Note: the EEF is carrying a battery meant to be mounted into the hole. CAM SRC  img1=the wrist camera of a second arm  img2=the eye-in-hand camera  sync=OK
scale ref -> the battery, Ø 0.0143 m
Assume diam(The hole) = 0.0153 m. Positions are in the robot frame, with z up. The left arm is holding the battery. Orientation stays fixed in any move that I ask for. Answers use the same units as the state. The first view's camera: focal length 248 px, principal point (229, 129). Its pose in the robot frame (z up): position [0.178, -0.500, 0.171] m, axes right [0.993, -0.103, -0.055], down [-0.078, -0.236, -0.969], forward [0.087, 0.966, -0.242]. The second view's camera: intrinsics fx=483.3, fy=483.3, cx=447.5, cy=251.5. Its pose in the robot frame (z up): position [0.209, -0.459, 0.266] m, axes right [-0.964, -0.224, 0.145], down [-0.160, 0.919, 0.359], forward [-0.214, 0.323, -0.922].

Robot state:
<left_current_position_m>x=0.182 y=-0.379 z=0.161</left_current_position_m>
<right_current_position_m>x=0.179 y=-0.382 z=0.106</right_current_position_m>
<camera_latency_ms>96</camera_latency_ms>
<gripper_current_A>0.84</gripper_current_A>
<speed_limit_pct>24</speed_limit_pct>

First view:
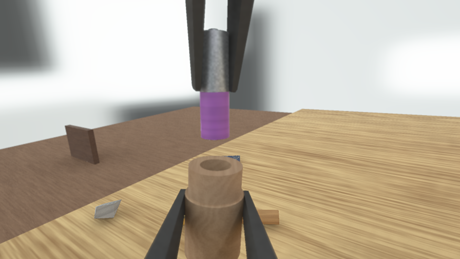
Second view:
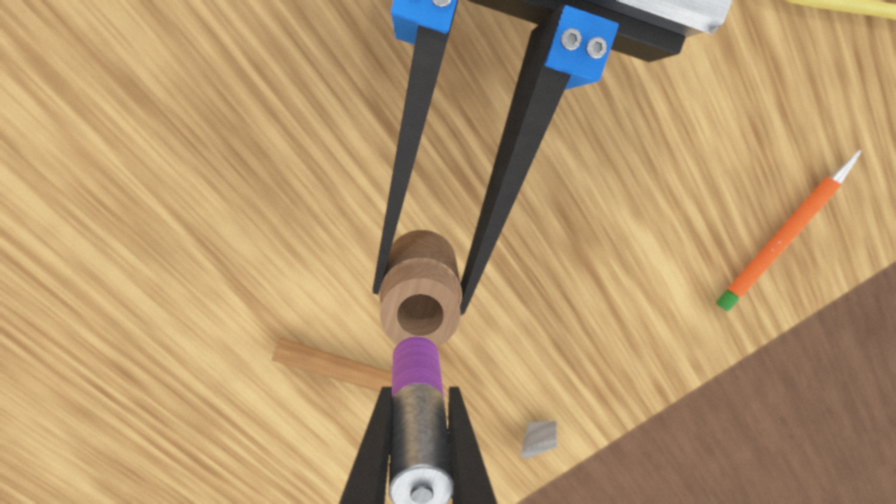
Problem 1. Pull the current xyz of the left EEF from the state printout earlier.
x=0.182 y=-0.379 z=0.161
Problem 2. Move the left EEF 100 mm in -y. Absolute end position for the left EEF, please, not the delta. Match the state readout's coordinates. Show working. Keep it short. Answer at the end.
Now at x=0.182 y=-0.379 z=0.161
Move by x=0.000 y=-0.100 z=0.000
x: 0.182 + 0.000 = 0.182
y: -0.379 - 0.100 = -0.479
z: 0.161 + 0.000 = 0.161
So: x=0.182 y=-0.479 z=0.161
